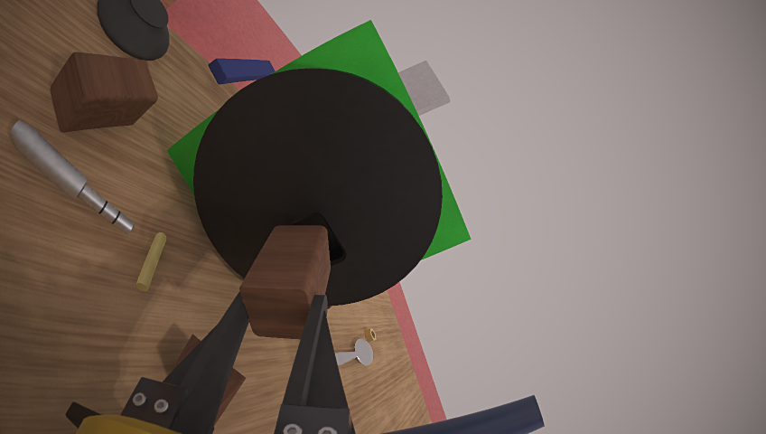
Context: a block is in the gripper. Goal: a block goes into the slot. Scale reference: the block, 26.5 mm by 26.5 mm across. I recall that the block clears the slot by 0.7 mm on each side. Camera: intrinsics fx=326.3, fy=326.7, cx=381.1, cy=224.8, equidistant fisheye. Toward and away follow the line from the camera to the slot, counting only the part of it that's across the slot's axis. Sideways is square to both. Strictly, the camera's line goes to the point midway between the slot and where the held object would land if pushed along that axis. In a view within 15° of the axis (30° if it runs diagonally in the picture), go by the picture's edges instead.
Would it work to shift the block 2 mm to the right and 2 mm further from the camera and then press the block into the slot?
No. Turn the block 26.0 degrees anticlockwise, as seen from its tail end. Then make that move, and push it straight in.
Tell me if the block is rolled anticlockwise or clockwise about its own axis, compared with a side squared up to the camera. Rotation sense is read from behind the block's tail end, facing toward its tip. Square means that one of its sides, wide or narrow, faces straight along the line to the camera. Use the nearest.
anticlockwise
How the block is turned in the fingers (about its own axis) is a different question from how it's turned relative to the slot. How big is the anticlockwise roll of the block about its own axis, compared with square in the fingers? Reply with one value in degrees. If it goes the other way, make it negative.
0.0
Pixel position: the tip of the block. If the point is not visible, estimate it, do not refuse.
(302, 249)
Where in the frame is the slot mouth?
(309, 246)
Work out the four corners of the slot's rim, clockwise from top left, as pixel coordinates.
(273, 235), (318, 213), (345, 257), (301, 275)
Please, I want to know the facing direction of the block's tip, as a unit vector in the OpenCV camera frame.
[-0.01, -0.45, 0.89]
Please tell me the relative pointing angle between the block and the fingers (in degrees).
0.5
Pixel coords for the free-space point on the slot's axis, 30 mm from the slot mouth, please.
(296, 281)
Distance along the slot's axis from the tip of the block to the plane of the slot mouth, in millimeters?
8 mm
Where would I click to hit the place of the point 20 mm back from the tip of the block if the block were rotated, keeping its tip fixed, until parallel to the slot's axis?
(293, 272)
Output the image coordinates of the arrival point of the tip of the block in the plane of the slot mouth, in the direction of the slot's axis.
(305, 241)
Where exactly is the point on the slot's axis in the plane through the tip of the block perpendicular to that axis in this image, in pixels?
(306, 254)
